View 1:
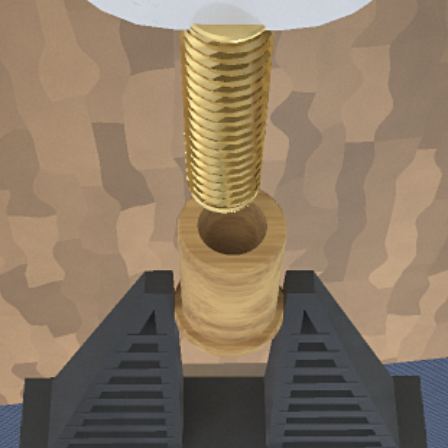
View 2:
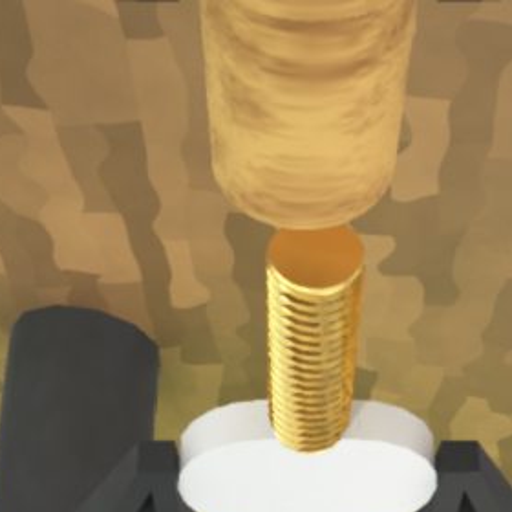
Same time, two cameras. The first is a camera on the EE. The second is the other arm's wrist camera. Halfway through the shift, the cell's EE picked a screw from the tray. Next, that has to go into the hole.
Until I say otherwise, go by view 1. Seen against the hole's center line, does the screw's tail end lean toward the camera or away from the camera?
toward
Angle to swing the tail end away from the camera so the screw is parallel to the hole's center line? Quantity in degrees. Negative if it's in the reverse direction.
3
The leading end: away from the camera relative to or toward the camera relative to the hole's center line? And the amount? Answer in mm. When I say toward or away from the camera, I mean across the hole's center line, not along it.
toward, 1.2 mm
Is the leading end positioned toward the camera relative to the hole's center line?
yes
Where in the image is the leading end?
[223, 183]
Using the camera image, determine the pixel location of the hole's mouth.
[232, 225]
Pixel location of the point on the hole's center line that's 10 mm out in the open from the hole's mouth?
[234, 181]
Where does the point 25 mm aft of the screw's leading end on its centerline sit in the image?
[226, 40]
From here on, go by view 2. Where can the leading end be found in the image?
[316, 252]
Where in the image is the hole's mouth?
[303, 160]
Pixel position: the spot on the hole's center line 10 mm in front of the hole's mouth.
[301, 236]
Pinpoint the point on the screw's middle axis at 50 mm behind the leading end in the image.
[305, 499]
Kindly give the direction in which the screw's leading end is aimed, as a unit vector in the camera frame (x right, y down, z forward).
[0.00, -0.46, -0.89]
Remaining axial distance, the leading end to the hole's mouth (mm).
11.1 mm
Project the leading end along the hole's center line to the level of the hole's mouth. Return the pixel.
[319, 169]
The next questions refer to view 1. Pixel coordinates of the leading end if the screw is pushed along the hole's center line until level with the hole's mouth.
[222, 231]
